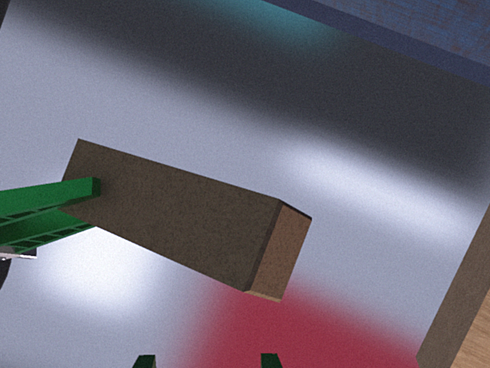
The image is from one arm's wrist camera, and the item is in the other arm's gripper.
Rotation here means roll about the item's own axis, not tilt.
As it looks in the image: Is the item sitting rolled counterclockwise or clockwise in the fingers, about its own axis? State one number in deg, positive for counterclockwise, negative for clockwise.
-7

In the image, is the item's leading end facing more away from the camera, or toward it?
Toward

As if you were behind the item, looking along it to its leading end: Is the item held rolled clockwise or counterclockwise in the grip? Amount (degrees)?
Counterclockwise, 7°

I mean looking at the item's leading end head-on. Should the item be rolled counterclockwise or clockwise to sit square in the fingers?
Counterclockwise
